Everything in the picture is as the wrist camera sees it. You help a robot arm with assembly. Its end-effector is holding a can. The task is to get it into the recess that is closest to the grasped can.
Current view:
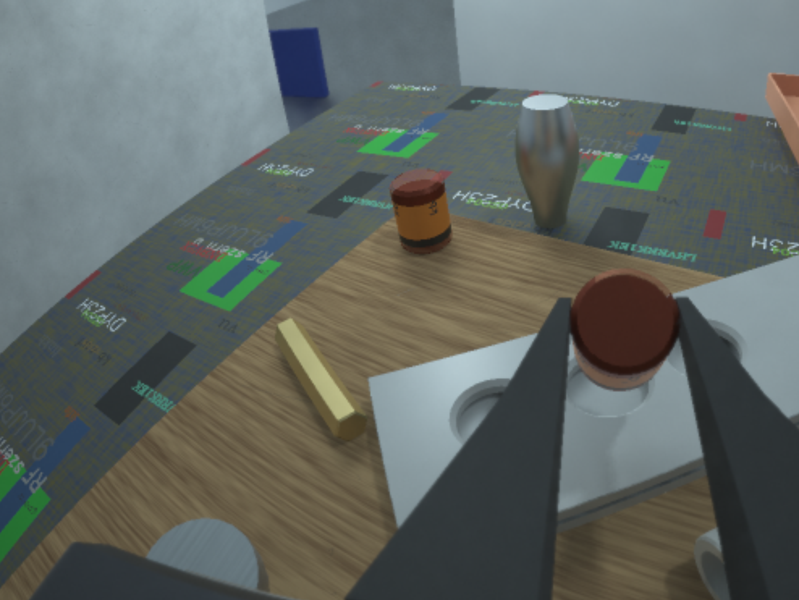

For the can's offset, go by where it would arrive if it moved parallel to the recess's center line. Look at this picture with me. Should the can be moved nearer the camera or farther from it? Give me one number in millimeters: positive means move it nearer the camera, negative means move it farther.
-10.2 mm
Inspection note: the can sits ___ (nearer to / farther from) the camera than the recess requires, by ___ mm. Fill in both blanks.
Nearer to, 10.2 mm
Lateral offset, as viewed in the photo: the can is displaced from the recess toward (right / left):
Right
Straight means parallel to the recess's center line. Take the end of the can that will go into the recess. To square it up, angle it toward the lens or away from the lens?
Toward the lens
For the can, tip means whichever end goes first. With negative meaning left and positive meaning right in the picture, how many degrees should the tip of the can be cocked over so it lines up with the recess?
2°
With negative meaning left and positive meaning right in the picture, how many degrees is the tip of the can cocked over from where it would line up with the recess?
-2°
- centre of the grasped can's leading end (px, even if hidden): (619, 347)
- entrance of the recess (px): (607, 380)
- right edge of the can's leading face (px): (657, 348)
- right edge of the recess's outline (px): (649, 381)
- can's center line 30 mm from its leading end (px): (624, 325)
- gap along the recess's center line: 26.9 mm
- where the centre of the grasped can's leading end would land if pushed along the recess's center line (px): (617, 402)
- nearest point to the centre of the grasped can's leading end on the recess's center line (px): (608, 326)
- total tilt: 34°
